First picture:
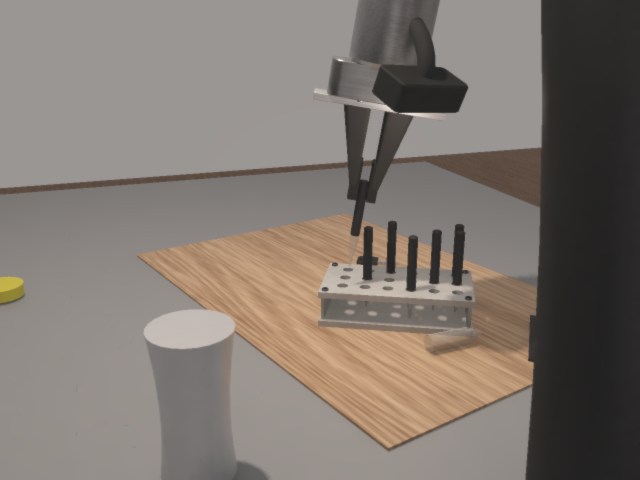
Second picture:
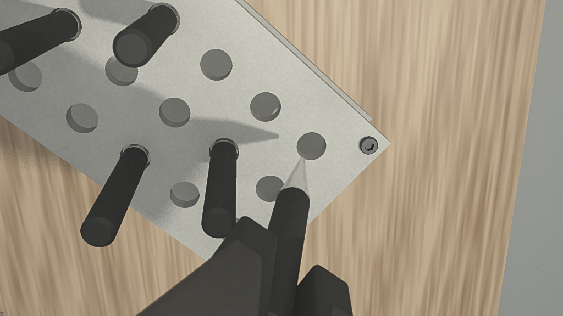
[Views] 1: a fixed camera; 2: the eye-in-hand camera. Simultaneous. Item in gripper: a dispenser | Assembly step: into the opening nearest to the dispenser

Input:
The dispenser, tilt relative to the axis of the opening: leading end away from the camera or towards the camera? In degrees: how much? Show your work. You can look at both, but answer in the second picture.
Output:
Leading end at (302, 160)
50 mm back along its center line: (283, 246)
If it were straight, that would be at (328, 247)
The difference has a component of 12.1 px towards the camera
At about 4.11 px/mm, that's 12.1 / 4.11 = 2.9 mm
Its tail end leans asin(2.9 / 50) = 3° that way, so its leading end points away from the camera
Answer: 3° away
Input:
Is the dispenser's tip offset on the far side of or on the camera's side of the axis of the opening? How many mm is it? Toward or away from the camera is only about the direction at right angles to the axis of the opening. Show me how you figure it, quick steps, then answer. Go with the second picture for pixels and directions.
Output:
The second picture: leading end at (302, 160), opening at (311, 146)
The first picture: leading end at (349, 265), opening at (342, 285)
Let g be the gap along the axis, d the offset away from the second picture's camera, and s the offset to the right in the second picture
s ≈ -4.0 mm
In the second picture it looks 2.9 mm out along the axis: 0.37 g + 0.93 d + 0.03 s = 2.9
In the first picture it looks 18.3 mm out along the axis: 0.93 g + 0.23 d - 0.3 s = 18.3
Solving: g = 19.5 mm, d = -4.5 mm
Answer: 4.5 mm to the camera's side
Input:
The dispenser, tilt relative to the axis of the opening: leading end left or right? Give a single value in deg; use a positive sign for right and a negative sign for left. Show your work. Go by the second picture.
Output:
Leading end at (302, 160)
50 mm back along its center line: (283, 246)
If it were straight, that would be at (328, 247)
The difference has a component of 42.7 px left
At about 4.75 px/mm, that's 42.7 / 4.75 = 9.0 mm
Its tail end leans asin(9.0 / 50) = 10° that way, so its leading end points right
Answer: +10
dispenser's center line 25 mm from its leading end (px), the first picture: (354, 238)
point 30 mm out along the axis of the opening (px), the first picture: (342, 254)
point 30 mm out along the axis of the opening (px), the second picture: (324, 182)
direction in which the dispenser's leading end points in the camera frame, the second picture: [0.12, -0.36, 0.92]
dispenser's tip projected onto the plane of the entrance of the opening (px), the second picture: (296, 138)
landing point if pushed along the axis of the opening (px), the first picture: (349, 285)
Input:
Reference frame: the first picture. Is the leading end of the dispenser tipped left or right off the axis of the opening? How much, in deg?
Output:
9° left
